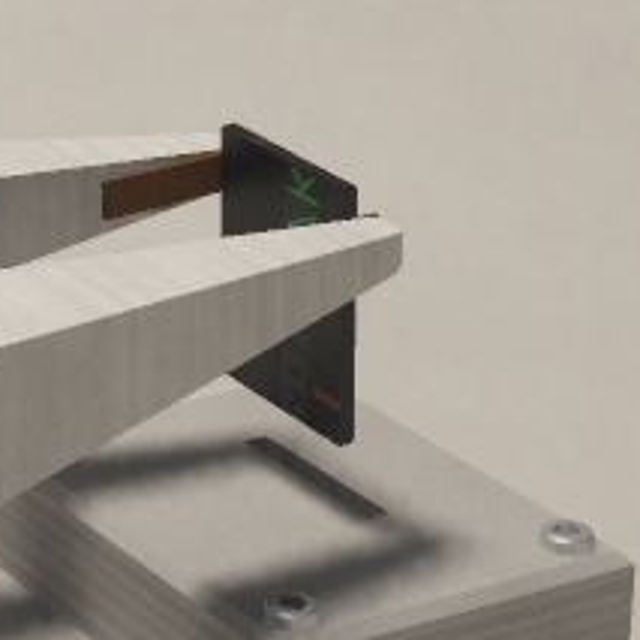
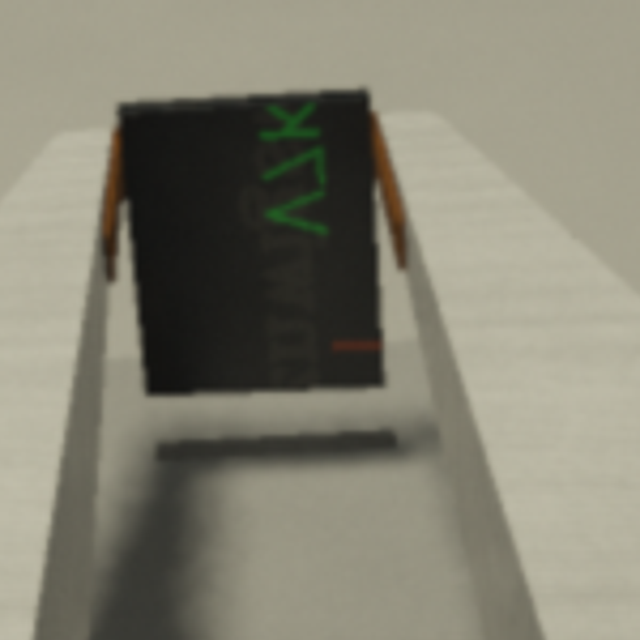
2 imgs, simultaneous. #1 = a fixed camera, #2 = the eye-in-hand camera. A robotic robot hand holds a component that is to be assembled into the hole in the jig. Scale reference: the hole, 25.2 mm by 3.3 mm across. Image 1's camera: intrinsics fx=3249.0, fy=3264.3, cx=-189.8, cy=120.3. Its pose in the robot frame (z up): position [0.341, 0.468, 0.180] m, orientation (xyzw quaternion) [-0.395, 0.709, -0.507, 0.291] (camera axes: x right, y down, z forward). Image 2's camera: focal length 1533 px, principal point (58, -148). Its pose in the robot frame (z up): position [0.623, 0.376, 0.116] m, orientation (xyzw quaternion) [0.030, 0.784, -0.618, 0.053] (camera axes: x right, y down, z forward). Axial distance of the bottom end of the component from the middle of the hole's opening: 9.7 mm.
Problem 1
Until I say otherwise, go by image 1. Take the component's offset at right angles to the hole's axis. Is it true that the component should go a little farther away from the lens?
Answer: Yes
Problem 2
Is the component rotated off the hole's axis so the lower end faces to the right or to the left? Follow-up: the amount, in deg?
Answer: Right, 1°
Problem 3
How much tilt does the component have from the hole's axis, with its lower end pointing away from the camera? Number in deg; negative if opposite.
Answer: 3
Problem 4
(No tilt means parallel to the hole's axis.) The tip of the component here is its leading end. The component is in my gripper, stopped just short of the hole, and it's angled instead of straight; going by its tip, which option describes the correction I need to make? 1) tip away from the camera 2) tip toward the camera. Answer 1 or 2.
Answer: 2
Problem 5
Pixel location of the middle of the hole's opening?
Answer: (315, 476)
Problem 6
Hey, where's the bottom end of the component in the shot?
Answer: (285, 407)
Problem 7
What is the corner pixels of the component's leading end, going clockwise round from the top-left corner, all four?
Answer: (221, 372), (235, 368), (353, 443), (338, 448)
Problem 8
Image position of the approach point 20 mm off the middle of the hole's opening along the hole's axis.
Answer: (321, 320)
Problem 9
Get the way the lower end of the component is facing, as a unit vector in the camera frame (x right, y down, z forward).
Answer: [0.04, 0.93, 0.36]
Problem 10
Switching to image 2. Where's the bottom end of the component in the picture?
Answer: (263, 387)
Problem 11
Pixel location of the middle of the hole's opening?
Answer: (274, 445)
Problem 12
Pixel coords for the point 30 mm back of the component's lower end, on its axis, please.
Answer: (243, 118)
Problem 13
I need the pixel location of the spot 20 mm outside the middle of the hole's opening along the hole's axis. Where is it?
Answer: (257, 273)
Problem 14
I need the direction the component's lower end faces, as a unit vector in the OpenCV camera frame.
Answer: [0.10, 0.95, 0.28]
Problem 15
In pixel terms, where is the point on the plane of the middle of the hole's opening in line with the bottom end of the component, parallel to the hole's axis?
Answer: (272, 471)
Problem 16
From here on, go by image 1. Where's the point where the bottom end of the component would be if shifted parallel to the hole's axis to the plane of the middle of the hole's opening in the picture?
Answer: (283, 482)
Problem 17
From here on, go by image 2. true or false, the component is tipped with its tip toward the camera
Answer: false
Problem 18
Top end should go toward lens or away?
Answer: away
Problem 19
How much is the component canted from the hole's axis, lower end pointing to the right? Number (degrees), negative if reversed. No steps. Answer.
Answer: -1
